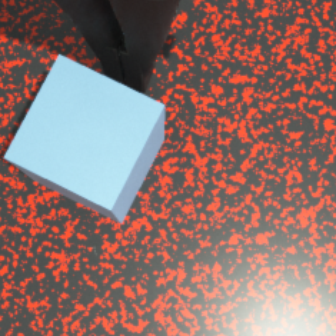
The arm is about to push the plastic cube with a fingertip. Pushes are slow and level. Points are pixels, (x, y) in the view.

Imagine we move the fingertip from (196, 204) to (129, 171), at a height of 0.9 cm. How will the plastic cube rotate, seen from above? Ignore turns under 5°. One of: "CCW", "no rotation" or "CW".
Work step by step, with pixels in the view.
In the view, it goes mostly left.
The center of mass is at (93, 147). Projected to the push's height, it's at (97, 154).
The push's line passes through the center of mass.
Pushing left, through the center of mass, slides it with almost no turn.
Answer: no rotation
